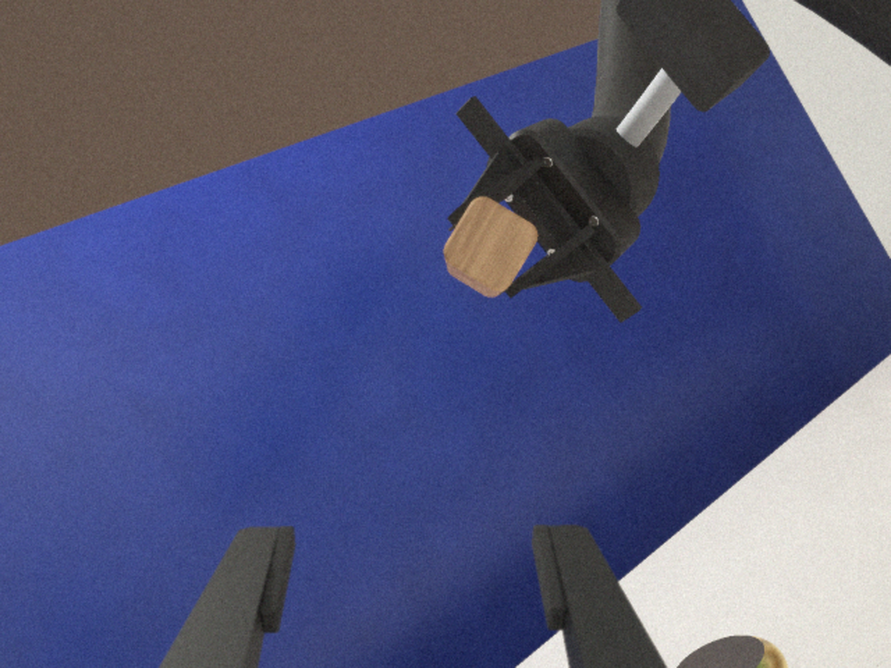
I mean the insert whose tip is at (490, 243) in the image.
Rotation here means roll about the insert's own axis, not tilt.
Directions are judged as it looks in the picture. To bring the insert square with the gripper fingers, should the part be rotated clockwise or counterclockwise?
clockwise

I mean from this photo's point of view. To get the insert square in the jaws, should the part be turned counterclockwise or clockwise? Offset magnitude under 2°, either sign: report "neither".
clockwise

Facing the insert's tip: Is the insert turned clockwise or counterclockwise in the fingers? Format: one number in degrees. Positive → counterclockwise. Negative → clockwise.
20
